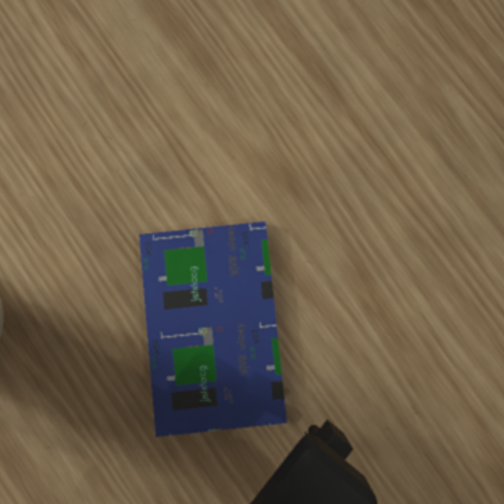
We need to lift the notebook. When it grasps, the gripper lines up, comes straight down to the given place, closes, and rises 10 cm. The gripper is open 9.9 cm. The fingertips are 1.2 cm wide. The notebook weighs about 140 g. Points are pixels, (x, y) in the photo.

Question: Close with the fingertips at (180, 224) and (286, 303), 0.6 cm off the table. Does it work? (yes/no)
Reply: no
